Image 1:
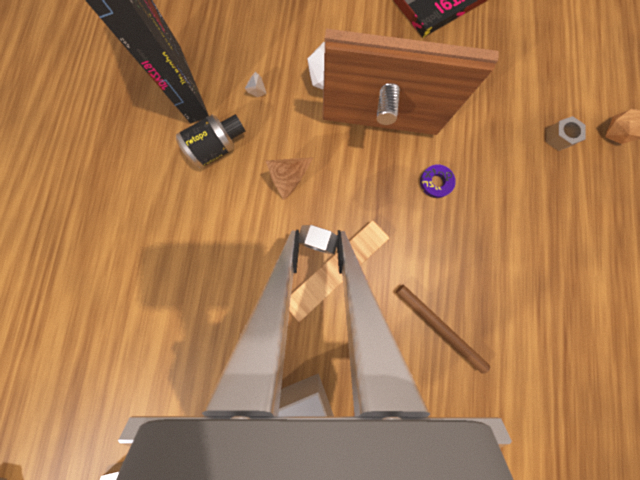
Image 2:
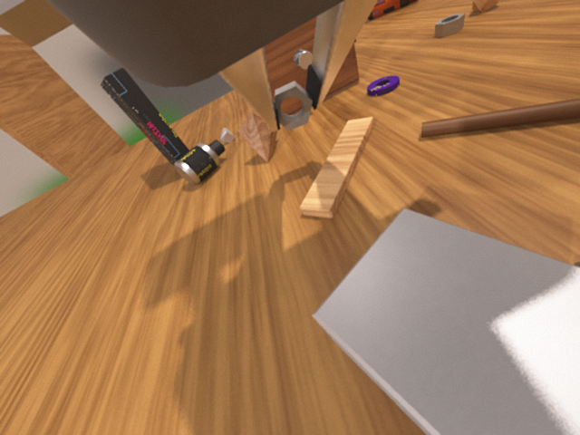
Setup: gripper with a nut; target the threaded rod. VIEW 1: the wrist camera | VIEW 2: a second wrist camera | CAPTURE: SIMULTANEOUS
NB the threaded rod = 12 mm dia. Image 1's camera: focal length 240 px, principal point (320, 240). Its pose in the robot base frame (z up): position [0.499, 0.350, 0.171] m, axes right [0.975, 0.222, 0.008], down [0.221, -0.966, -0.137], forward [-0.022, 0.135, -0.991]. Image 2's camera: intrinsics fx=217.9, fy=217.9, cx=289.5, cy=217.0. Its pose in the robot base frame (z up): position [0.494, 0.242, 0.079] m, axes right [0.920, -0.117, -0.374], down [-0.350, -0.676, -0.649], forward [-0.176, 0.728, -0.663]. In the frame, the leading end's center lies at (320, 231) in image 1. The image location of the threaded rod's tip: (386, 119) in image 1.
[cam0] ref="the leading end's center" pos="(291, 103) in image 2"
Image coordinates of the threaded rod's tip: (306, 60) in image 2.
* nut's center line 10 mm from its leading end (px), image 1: (315, 248)
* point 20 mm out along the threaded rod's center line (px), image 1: (383, 150)
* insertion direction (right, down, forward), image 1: [0.14, -0.98, 0.14]
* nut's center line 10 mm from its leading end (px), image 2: (292, 109)
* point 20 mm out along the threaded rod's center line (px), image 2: (313, 63)
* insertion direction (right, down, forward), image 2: [-0.19, -0.64, 0.74]
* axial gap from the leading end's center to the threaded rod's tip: 71 mm
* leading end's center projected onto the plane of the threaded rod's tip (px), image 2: (273, 80)
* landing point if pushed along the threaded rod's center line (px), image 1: (337, 114)

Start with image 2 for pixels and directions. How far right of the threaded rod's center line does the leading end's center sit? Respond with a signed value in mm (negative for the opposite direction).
-26

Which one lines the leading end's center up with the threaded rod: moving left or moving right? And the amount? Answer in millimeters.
right, 26 mm

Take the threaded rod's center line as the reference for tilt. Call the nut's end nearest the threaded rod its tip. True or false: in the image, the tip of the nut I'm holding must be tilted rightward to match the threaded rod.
False

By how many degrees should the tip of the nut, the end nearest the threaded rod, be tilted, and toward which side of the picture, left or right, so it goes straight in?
9.3° to the left

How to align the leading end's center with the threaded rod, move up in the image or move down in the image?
up

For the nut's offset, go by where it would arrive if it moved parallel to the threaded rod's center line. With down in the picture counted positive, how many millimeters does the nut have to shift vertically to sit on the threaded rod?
-13 mm
